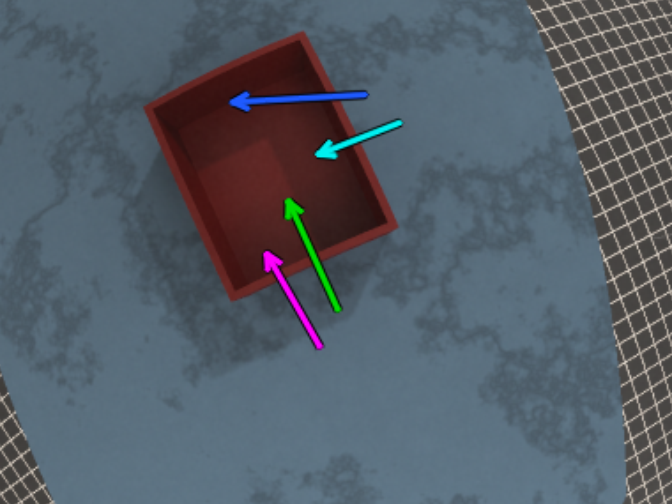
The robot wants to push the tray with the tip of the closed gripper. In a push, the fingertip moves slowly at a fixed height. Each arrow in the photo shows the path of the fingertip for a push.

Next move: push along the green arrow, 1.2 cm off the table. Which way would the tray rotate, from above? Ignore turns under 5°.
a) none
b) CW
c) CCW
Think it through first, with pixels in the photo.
The push goes from (337, 309) to (288, 201).
In the photo, it goes mostly up.
The center of mass is at (273, 170).
The push's line passes through the center of mass.
Pushing up, through the center of mass, slides it with almost no turn.
Answer: a
